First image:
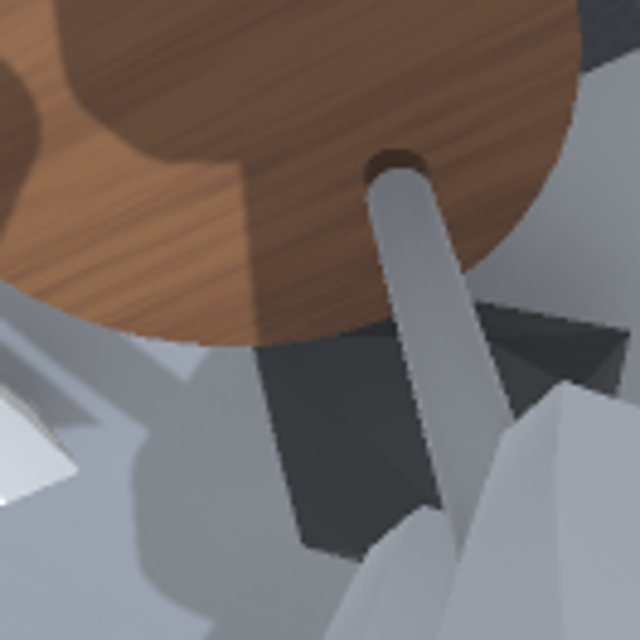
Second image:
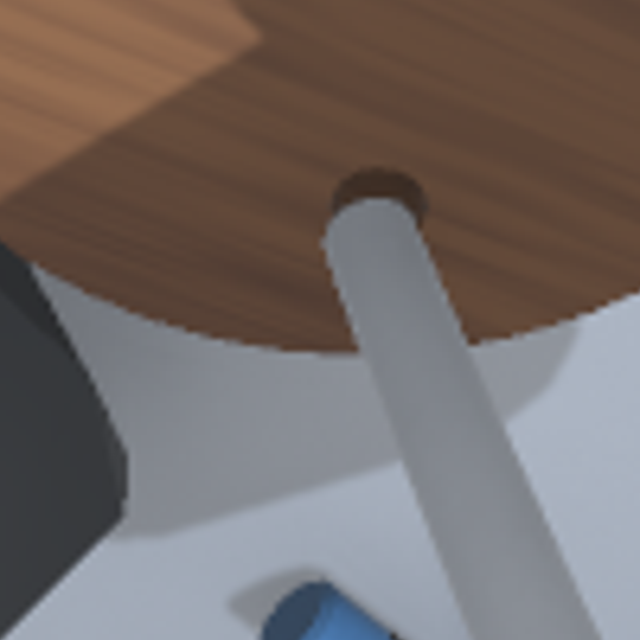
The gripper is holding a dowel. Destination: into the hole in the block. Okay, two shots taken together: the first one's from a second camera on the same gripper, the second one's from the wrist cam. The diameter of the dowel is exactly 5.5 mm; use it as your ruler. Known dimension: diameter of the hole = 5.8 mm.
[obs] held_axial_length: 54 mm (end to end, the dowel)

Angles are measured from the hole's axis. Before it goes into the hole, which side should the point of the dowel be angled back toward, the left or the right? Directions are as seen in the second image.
It should be angled back toward the right.
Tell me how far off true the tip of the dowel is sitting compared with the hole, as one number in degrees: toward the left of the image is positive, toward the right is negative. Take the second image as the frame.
14°
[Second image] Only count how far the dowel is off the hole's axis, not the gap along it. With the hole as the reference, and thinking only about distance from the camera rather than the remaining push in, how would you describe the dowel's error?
Further from the camera than the target
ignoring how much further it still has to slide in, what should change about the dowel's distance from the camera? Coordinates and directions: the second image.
make it closer
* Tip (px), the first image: [399, 197]
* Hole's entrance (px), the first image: [396, 175]
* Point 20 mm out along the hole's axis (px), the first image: [399, 342]
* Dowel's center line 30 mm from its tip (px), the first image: [463, 407]
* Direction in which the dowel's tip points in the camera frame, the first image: [-0.22, -0.36, 0.91]
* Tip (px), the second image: [369, 237]
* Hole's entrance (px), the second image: [379, 206]
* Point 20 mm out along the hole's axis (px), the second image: [382, 456]
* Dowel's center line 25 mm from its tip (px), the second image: [498, 553]
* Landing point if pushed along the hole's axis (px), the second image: [369, 215]
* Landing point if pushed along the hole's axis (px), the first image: [399, 182]
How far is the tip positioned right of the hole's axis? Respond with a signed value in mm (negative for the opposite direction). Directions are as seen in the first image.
0
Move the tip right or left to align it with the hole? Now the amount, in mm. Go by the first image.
0 mm
